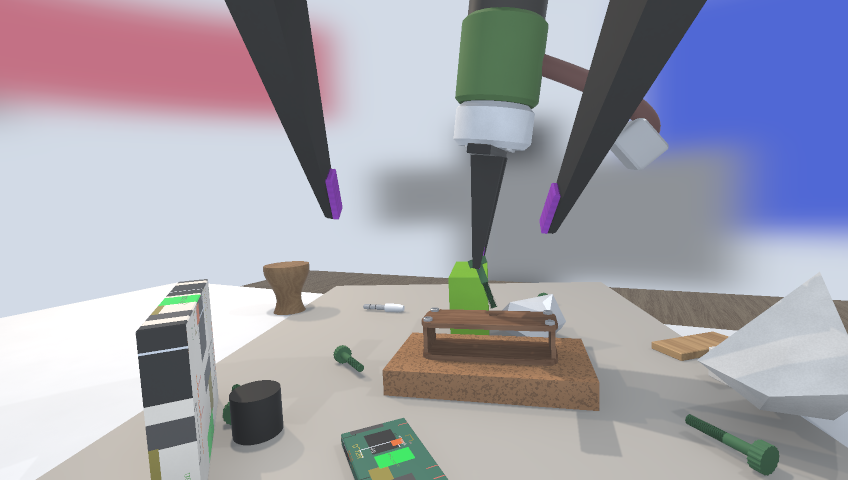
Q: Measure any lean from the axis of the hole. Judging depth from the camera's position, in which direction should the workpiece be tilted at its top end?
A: Toward the camera's position

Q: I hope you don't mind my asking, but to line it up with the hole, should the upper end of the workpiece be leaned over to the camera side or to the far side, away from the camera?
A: Camera side

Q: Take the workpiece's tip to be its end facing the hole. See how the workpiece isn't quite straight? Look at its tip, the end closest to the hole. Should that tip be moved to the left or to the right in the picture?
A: Left
